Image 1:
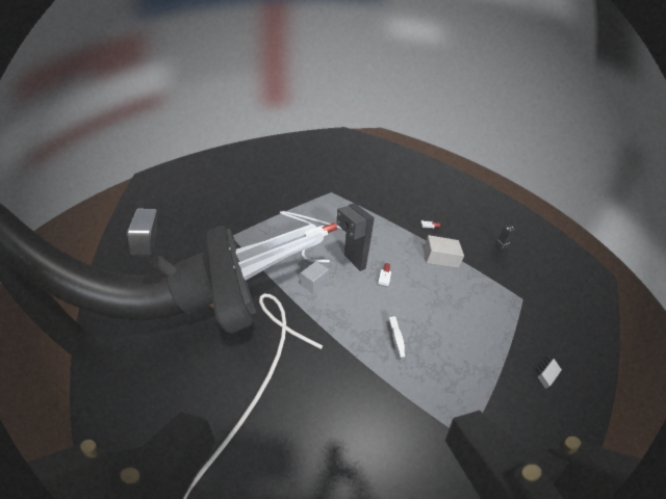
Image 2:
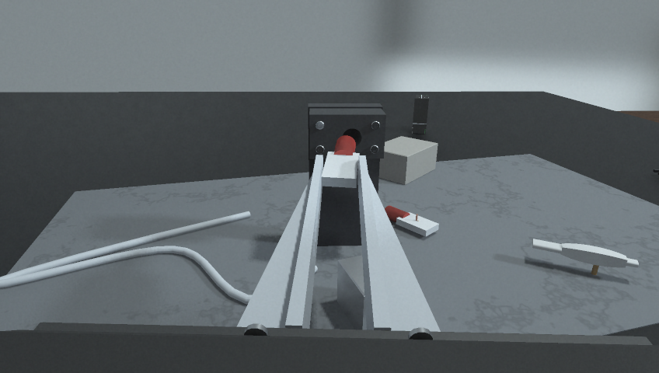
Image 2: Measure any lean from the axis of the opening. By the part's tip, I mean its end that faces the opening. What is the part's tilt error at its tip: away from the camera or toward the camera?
The tip is off by 6° toward the camera.

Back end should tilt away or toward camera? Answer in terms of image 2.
toward

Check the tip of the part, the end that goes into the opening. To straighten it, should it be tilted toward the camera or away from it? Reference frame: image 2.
Away from it

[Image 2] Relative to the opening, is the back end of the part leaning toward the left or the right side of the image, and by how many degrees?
Toward the left side, 11 degrees

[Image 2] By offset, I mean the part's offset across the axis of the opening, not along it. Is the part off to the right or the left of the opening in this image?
The left

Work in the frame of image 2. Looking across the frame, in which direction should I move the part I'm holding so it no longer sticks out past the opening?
To the right.

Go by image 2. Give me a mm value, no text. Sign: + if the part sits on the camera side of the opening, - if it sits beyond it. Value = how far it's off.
1.6

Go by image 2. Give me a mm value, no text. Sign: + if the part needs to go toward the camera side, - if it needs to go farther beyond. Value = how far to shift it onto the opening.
-1.6
